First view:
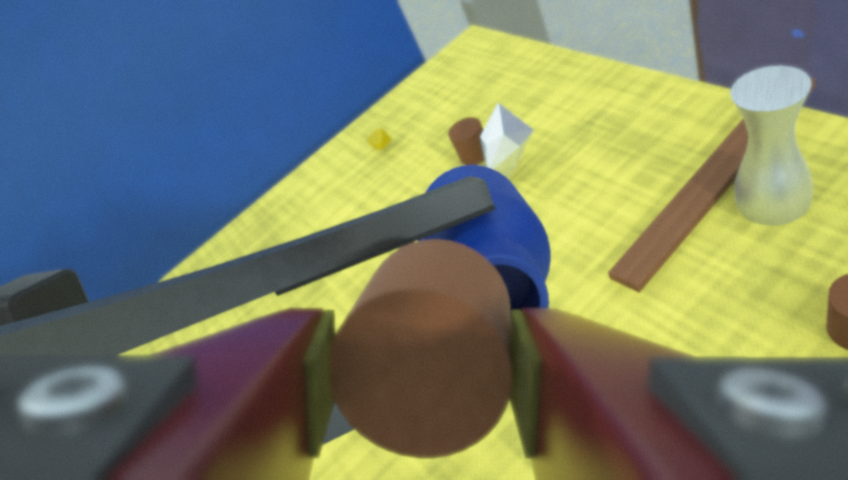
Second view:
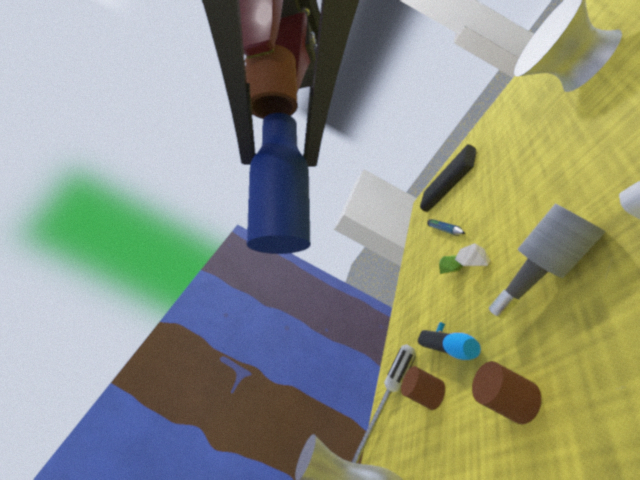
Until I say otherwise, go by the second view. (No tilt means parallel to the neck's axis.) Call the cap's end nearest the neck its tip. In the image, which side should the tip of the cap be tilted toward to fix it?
Left

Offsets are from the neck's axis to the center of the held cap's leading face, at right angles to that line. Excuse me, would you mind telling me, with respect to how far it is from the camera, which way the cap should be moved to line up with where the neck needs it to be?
Farther from the camera

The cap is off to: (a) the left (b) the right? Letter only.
a

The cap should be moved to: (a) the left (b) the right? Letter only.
b

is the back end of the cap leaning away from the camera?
no

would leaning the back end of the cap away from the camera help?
yes

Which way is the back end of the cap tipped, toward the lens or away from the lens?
Toward the lens
